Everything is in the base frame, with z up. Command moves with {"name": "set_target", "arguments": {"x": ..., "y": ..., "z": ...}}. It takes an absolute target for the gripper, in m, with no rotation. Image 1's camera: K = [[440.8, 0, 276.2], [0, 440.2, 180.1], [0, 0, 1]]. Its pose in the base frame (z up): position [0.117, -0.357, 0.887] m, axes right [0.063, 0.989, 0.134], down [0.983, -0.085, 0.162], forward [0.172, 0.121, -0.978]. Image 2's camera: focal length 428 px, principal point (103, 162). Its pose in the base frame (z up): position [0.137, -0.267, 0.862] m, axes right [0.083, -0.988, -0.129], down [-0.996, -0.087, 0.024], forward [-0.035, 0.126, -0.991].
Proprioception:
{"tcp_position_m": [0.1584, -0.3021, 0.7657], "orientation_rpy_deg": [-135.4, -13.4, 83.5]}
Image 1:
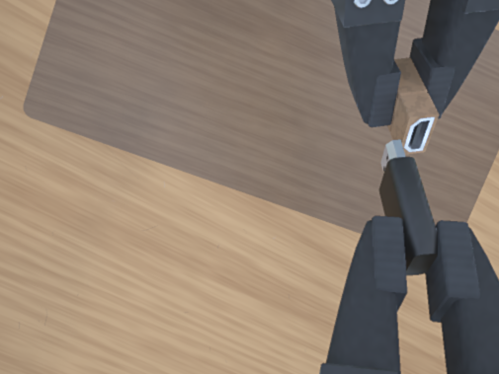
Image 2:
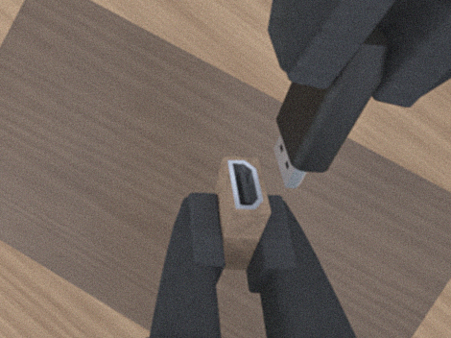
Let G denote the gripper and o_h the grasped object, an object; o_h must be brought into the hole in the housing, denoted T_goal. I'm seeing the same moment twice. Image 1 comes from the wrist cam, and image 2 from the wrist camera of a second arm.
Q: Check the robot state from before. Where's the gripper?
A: [0.1584, -0.3021, 0.7657]
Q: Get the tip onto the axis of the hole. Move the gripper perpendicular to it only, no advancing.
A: {"name": "set_target", "arguments": {"x": 0.1560, "y": -0.2919, "z": 0.7680}}
